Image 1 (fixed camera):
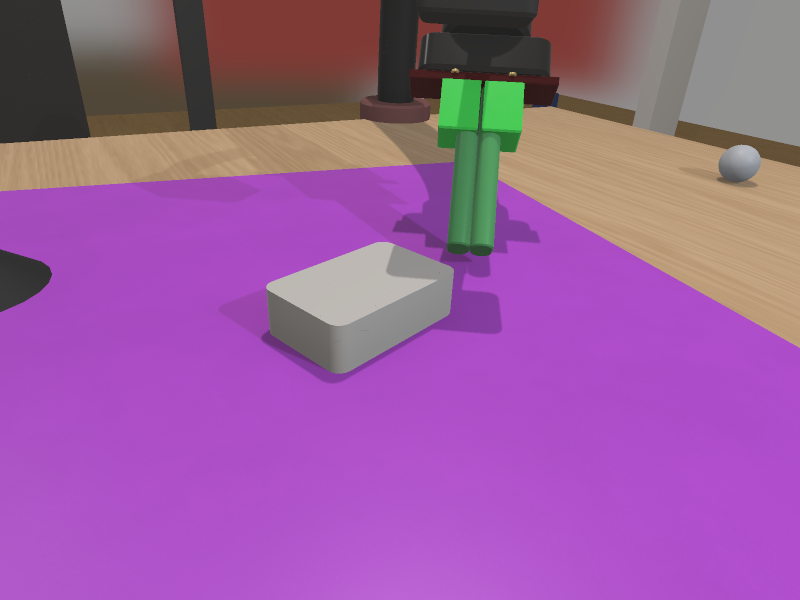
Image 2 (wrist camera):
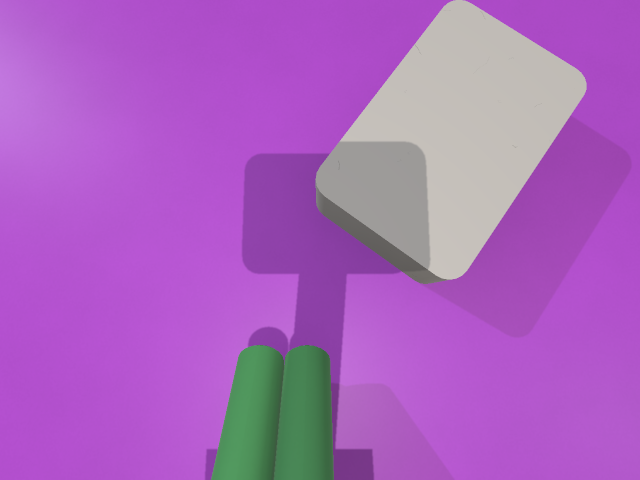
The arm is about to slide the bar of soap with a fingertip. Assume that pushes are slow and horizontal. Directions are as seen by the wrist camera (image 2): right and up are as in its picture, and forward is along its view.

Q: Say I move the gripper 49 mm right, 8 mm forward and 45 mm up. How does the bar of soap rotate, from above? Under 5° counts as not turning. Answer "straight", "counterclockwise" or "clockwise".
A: counterclockwise

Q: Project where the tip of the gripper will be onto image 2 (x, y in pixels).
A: (443, 211)
